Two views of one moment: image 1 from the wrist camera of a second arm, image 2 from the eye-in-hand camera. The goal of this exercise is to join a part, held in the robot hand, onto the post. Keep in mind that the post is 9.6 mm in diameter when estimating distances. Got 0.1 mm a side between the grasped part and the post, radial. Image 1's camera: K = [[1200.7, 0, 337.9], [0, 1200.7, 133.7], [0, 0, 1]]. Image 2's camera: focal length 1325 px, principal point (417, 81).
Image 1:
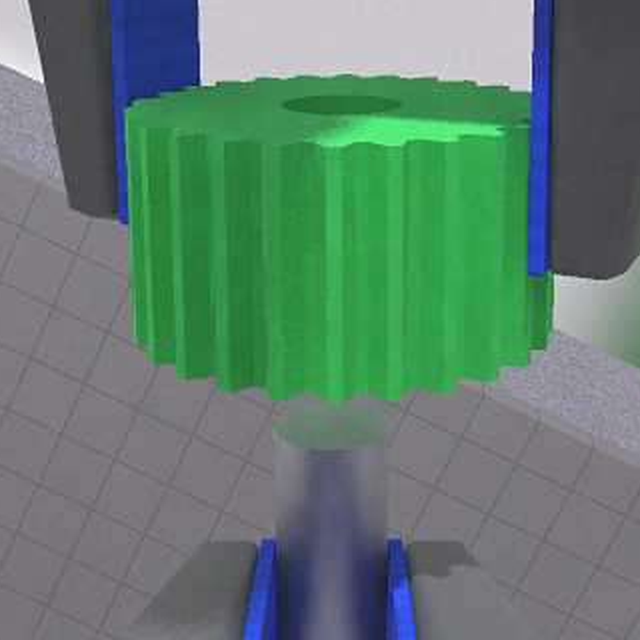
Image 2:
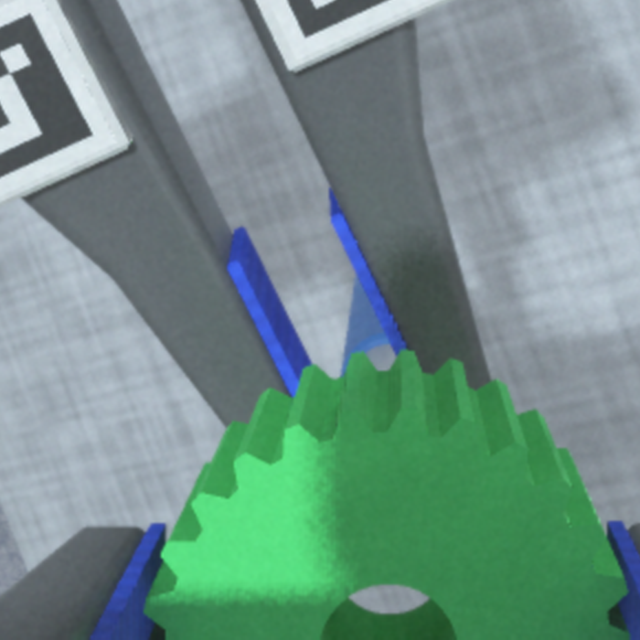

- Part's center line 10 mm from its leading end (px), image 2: (389, 604)
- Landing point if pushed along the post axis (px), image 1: (342, 416)
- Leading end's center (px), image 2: (389, 555)

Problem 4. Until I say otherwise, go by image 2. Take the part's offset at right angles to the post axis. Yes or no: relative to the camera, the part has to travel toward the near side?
Yes
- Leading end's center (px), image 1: (342, 319)
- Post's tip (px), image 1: (331, 425)

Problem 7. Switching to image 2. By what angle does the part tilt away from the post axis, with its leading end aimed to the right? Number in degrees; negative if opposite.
0
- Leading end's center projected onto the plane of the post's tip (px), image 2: (390, 517)
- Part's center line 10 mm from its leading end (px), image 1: (341, 204)
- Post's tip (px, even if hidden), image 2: (390, 494)

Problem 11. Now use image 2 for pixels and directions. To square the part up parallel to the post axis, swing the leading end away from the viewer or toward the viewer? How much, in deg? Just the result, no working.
1° toward

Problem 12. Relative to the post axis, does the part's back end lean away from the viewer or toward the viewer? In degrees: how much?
1° toward
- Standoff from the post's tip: 8.7 mm
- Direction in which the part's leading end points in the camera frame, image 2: [-0.01, -0.02, 1.00]
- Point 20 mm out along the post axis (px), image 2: (390, 587)
